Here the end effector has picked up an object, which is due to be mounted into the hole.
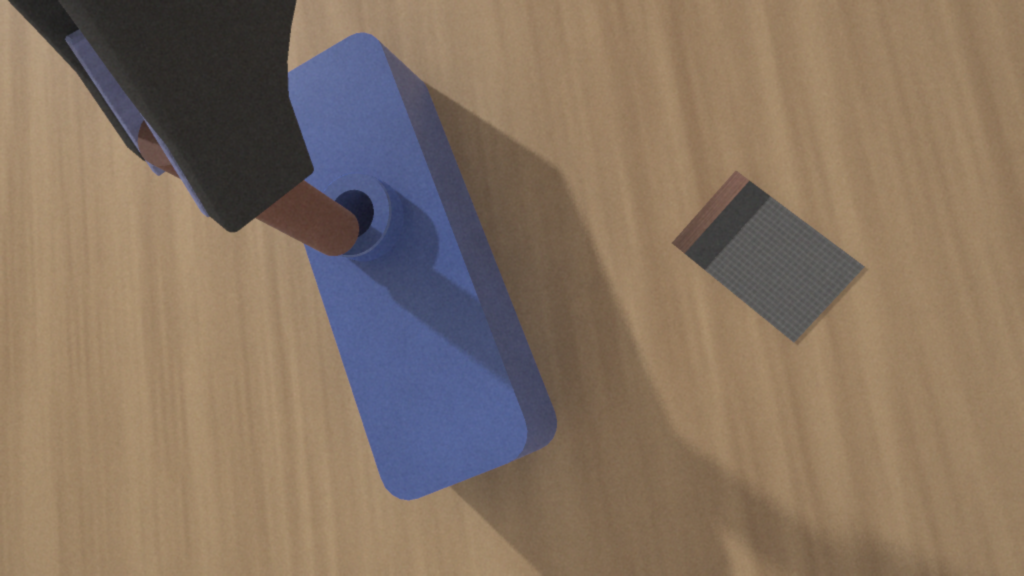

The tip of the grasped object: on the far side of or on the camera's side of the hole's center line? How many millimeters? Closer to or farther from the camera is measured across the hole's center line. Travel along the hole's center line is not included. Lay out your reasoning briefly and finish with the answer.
Tip at x=336, y=232, hole at x=351, y=214
Gap along the axis ≈ 2.5 mm
Pushed straight in, it lands at x=342, y=234
Its miss has a component of 1.7 px away from the camera
Scale that way ≈ 3.84 px/mm
Offset = 1.7 / 3.84 = 0.4 mm
=> far side, 0.4 mm
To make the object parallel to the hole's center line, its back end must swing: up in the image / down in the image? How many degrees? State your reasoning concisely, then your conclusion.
Tip at x=336, y=232
20 mm back along its center line: x=285, y=201
If it were straight, that would be at x=280, y=213
The difference has a component of 12.4 px up in the image
At about 5.15 px/mm, that's 12.4 / 5.15 = 2.4 mm
Its back end leans asin(2.4 / 20) = 7° that way, so its tip points down in the image
=> down, 7°
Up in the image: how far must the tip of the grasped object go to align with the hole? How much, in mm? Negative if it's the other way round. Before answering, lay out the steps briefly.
Tip at x=336, y=232, hole at x=351, y=214
Gap along the axis ≈ 2.5 mm
Pushed straight in, it lands at x=342, y=234
Its miss has a component of 22.1 px down in the image
Scale that way ≈ 4.44 px/mm
Offset = 22.1 / 4.44 = 5.0 mm
=> 5.0
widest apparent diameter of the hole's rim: 50 px
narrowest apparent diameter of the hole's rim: 43 px
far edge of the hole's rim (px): x=331, y=206
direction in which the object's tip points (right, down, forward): [0.25, 0.22, 0.94]
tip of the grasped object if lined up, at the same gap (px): x=345, y=211
